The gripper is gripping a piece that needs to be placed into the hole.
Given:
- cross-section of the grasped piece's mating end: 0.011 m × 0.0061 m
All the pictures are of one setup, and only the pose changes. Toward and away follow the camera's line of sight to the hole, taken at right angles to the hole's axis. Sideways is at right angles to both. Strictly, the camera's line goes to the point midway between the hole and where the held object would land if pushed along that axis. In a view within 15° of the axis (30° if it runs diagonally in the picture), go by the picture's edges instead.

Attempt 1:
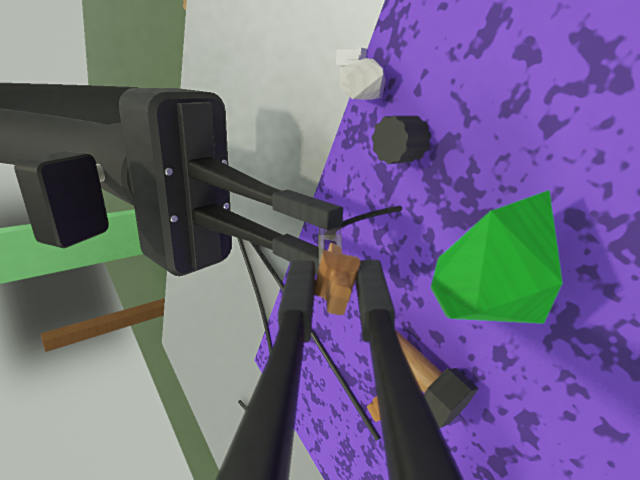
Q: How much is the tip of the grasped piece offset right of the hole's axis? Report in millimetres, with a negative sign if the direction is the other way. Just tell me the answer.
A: 2

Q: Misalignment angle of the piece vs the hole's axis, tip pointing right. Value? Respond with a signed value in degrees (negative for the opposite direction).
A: -2

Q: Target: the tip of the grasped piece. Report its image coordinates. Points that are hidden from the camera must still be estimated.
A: [333, 254]

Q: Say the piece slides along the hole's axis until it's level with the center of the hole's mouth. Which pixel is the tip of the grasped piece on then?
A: [333, 247]

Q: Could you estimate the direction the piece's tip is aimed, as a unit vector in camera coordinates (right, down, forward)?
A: [-0.01, -0.34, 0.94]

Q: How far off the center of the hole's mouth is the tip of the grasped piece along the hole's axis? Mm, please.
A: 9 mm

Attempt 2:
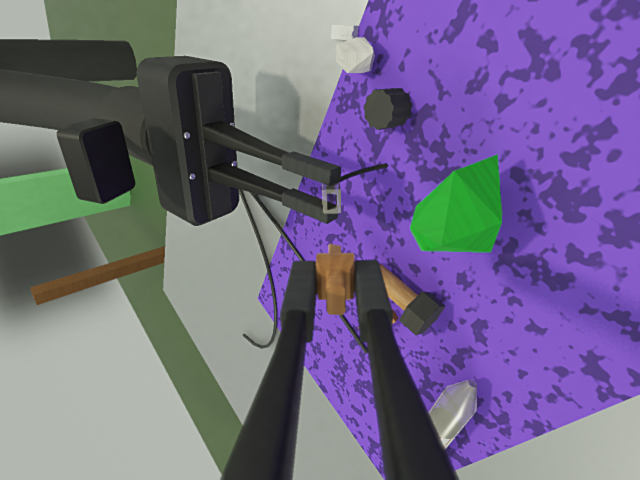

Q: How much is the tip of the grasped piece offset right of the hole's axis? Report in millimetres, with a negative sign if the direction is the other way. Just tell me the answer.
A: -2

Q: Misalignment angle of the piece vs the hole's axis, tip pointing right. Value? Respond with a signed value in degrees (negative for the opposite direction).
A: 2

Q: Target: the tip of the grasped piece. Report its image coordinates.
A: [335, 253]

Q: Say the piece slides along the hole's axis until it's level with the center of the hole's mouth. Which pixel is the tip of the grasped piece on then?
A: [329, 201]

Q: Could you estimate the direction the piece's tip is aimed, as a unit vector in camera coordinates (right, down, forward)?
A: [0.03, -0.34, 0.94]

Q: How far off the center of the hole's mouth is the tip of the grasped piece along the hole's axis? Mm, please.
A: 68 mm

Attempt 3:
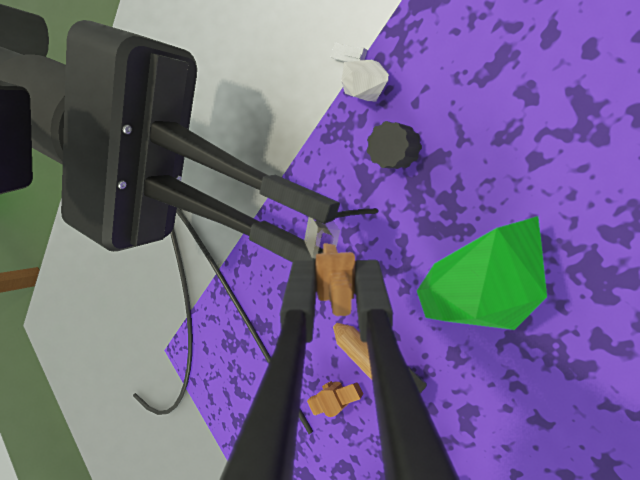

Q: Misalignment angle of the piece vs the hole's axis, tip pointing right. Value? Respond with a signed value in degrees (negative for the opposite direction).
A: 6

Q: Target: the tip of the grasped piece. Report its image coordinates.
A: [329, 253]

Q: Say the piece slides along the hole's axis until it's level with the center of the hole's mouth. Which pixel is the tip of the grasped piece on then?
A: [326, 247]

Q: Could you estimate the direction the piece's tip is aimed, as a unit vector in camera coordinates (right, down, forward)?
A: [-0.07, -0.36, 0.93]

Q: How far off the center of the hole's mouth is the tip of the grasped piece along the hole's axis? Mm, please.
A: 8 mm

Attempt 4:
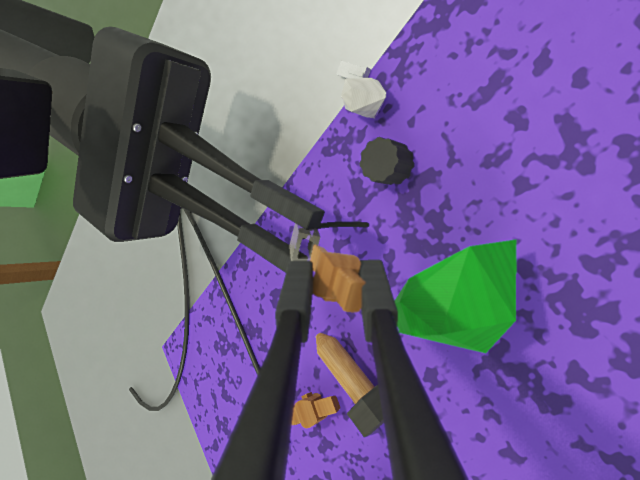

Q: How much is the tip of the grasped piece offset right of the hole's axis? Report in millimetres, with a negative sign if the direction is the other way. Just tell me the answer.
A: 5

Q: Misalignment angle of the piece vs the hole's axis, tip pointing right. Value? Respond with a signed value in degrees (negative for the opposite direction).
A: -12

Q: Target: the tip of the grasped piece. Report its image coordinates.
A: [316, 255]

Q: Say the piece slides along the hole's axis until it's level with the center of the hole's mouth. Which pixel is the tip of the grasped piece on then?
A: [314, 247]

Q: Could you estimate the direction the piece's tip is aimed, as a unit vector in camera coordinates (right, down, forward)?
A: [-0.32, -0.30, 0.90]

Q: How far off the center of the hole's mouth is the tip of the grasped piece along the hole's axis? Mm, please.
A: 12 mm

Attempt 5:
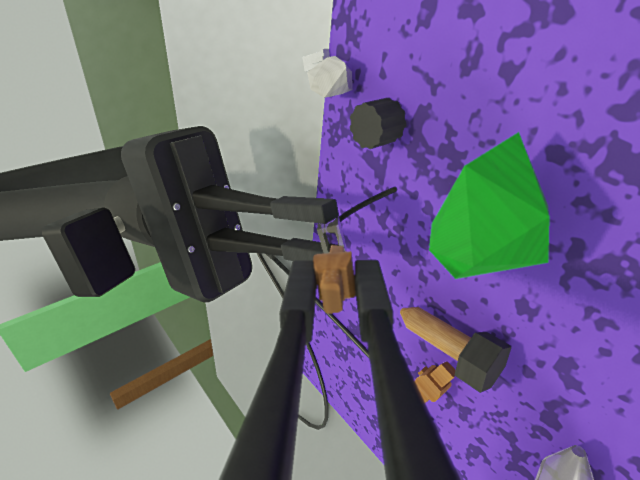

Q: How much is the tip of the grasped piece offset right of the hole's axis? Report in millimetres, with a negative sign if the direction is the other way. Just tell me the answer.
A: 4

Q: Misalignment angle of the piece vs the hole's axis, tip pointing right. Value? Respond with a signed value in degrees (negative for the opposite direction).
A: 4

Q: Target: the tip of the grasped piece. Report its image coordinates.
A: [338, 255]

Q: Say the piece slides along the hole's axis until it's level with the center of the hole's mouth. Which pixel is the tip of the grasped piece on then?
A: [338, 243]

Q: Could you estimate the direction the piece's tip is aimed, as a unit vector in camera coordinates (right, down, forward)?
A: [0.10, -0.31, 0.95]

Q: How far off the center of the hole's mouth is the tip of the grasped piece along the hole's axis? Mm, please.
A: 18 mm

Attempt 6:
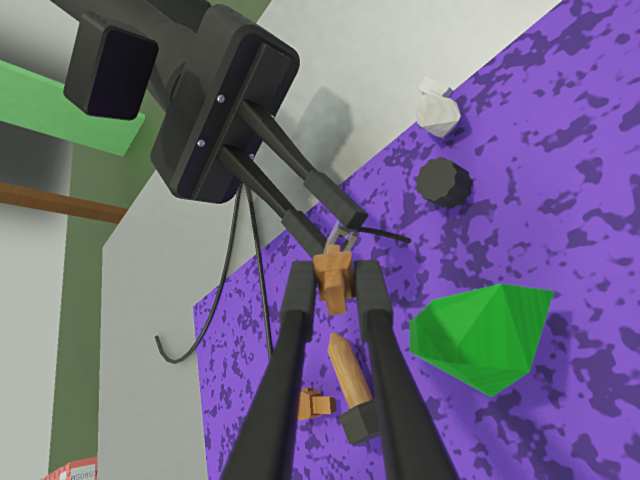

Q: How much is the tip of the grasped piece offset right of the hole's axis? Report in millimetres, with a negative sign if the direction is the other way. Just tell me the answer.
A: -2

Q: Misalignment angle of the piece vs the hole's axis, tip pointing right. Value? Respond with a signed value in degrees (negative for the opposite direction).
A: -4

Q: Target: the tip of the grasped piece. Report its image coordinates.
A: [334, 253]

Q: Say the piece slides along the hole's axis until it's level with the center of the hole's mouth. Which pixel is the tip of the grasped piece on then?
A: [336, 243]

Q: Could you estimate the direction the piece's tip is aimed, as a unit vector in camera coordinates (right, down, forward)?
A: [0.03, -0.34, 0.94]

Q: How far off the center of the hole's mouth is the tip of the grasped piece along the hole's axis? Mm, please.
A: 15 mm

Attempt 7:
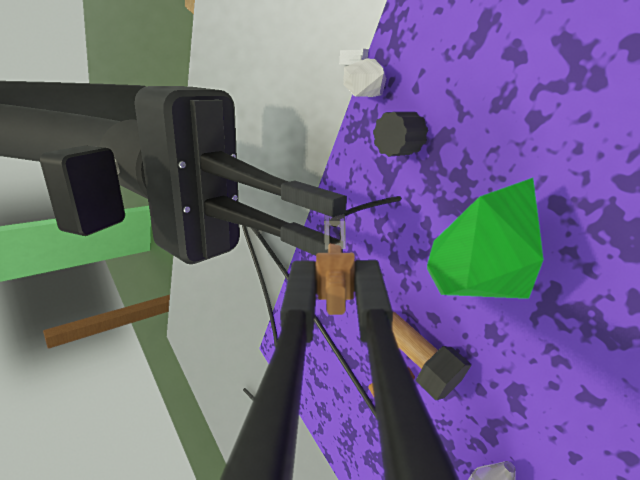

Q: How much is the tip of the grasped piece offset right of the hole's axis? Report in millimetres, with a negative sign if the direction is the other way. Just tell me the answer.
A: 0

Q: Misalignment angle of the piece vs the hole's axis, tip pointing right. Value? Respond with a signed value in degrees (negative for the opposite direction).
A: 0

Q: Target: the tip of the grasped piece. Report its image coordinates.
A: [335, 253]

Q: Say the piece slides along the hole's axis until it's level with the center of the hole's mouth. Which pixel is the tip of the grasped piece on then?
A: [334, 235]

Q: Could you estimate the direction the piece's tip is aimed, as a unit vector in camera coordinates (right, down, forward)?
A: [0.03, -0.34, 0.94]

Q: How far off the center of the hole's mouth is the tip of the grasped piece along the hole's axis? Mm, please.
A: 27 mm

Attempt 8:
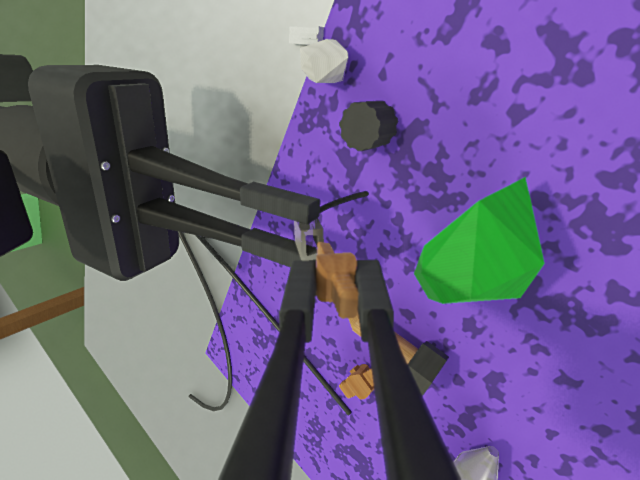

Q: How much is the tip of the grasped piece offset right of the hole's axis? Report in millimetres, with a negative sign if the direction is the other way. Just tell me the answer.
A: 4

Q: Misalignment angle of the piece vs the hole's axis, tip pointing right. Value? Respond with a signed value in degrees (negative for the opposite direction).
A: 0

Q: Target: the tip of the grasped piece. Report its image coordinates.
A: [323, 251]

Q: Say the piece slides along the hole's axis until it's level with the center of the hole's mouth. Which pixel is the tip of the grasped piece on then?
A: [320, 246]

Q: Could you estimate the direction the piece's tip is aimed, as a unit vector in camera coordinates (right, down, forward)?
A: [-0.20, -0.40, 0.89]

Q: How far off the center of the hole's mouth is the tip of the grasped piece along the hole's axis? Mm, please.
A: 6 mm
